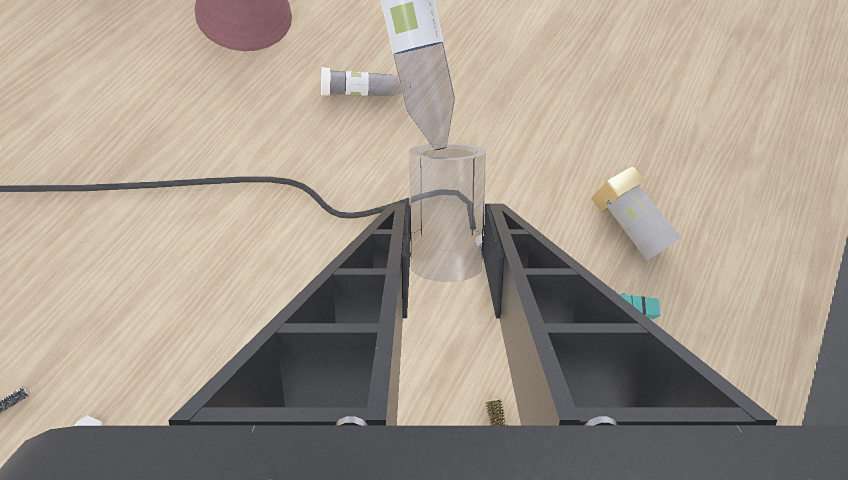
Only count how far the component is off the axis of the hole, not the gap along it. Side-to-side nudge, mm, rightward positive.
2.0 mm
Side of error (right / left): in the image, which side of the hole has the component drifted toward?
Left
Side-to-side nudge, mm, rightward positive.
2.0 mm
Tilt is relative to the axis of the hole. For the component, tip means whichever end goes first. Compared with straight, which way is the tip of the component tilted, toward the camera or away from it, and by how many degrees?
Toward the camera, 5.0°
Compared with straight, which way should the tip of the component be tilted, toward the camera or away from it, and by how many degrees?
Away from the camera, 5.0°
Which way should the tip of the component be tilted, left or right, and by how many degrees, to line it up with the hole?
Left, 12.8 degrees
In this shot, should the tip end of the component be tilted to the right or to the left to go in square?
It should be tilted to the left.
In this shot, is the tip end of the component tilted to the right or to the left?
It's tilted to the right.
